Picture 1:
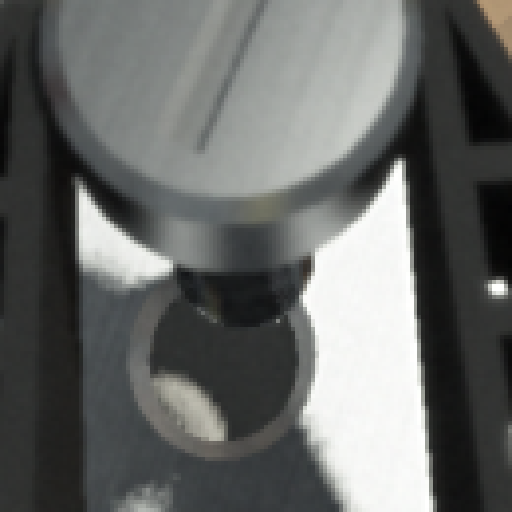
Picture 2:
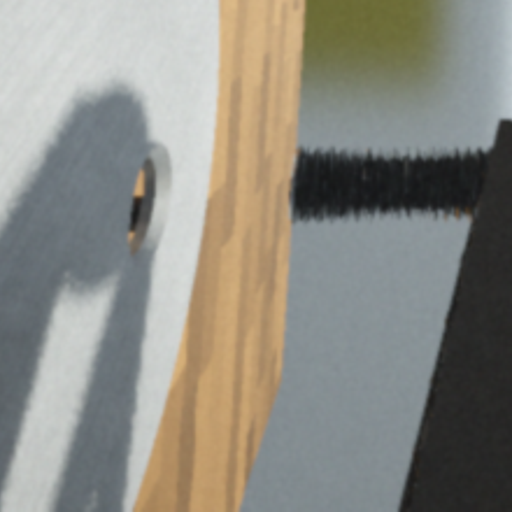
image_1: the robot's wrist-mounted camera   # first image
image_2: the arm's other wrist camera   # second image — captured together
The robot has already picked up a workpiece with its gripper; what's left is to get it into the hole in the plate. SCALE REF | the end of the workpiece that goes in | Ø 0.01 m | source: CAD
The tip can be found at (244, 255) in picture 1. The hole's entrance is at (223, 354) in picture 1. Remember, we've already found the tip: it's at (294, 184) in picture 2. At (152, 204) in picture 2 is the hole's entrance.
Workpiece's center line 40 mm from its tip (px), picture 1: (232, 50)
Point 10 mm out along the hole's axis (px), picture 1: (219, 323)
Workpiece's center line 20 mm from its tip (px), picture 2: (452, 183)
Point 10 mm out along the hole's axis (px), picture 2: (241, 203)
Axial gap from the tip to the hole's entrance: 15.6 mm
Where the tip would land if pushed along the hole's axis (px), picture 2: (162, 185)
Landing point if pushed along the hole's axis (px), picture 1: (247, 309)
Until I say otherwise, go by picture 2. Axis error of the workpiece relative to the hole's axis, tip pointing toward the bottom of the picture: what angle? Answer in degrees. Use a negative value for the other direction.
0
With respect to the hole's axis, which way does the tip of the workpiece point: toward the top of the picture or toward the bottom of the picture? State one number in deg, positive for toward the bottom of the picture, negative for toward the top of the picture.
0
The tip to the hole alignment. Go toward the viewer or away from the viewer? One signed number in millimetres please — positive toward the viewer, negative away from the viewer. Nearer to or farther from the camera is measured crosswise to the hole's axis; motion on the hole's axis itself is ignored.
2.8
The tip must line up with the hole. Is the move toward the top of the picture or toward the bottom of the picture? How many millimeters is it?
Down, 2.2 mm
